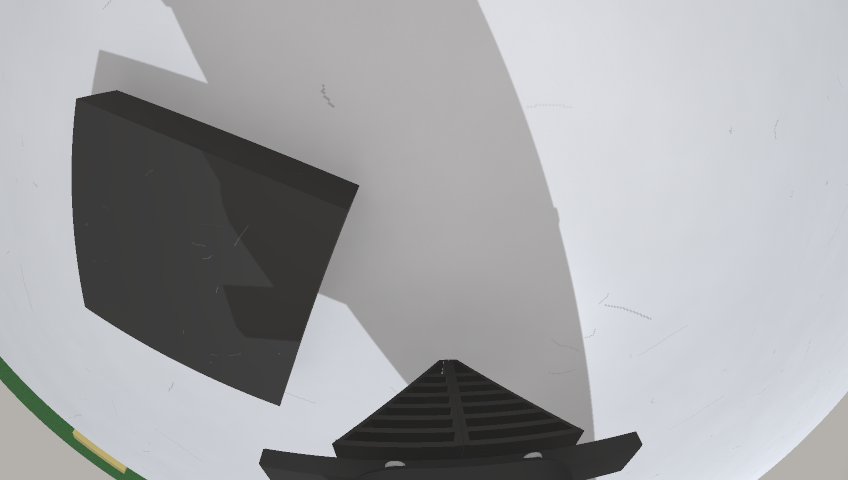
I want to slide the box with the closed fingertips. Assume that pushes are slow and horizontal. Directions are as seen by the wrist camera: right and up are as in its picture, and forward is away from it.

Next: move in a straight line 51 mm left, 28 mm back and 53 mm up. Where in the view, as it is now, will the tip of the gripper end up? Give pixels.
(275, 214)

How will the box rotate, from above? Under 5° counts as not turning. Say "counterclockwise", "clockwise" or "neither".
counterclockwise
